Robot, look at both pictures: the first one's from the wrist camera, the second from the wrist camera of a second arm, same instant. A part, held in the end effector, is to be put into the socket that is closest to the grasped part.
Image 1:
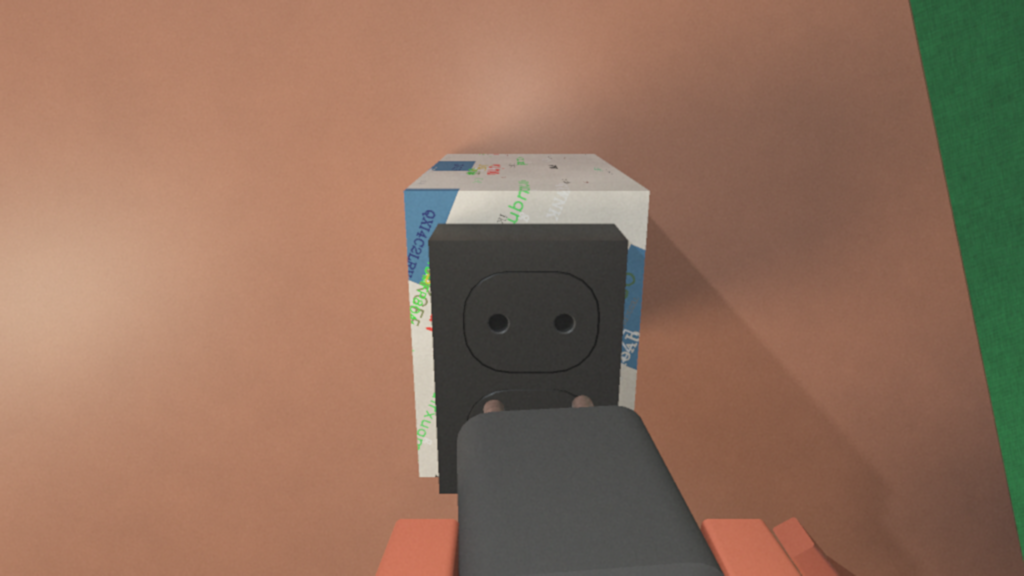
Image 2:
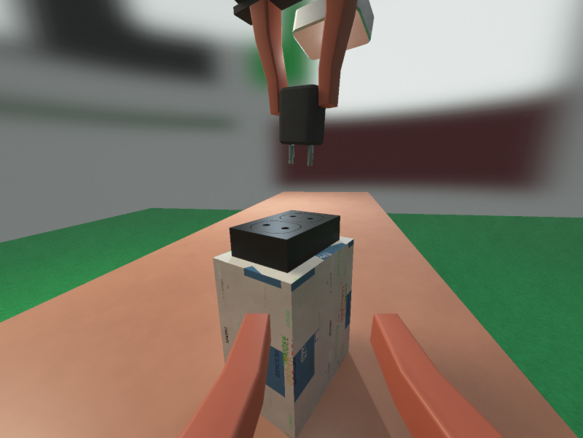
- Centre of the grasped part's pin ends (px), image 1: (537, 405)
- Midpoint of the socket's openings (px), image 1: (531, 323)
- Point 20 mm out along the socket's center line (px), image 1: (533, 351)
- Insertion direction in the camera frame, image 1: [0.00, -0.30, 0.95]
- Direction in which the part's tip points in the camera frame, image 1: [-0.10, -0.36, 0.93]
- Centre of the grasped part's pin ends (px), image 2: (300, 164)
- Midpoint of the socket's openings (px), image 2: (301, 217)
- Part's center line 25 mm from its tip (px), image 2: (301, 133)
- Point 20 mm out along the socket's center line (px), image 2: (301, 195)
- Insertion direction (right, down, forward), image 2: [0.02, 0.97, 0.25]
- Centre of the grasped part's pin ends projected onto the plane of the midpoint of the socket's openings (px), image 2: (300, 217)
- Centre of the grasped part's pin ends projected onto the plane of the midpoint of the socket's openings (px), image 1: (531, 326)

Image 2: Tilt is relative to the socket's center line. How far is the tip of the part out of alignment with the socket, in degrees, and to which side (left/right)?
3 degrees, left

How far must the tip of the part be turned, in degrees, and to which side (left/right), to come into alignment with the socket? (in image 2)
3 degrees, right

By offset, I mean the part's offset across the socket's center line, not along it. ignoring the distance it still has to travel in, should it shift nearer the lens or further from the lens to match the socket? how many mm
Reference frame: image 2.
further from the lens, 0.9 mm

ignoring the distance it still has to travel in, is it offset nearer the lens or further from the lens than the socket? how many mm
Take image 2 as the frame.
nearer the lens, 0.9 mm

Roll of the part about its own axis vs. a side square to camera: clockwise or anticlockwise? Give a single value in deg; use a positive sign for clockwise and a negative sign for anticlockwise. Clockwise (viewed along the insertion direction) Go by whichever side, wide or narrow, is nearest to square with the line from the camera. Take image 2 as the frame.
33

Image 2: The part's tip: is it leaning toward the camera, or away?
away

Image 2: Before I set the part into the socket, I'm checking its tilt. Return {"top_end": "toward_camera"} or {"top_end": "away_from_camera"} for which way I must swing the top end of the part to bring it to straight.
{"top_end": "away_from_camera"}

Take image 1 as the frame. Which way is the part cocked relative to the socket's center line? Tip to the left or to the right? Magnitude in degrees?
Left, 5°

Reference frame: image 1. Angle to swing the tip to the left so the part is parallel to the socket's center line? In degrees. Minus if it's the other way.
-5

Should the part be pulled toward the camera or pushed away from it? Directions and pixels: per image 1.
pulled

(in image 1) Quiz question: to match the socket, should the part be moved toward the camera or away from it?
Toward it

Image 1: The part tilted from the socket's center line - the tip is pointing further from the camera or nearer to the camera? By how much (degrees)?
Nearer, 4°

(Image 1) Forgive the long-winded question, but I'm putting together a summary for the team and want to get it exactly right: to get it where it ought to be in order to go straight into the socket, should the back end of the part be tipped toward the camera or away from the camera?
Toward
